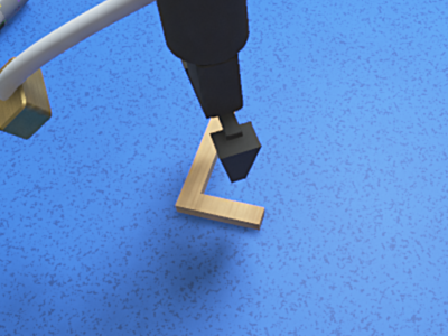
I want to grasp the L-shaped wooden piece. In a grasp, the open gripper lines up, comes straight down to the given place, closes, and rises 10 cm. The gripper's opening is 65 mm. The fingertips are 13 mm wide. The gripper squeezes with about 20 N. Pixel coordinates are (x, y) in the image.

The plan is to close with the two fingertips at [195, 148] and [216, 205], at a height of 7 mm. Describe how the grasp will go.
A finger hits the L-shaped wooden piece on the way in.
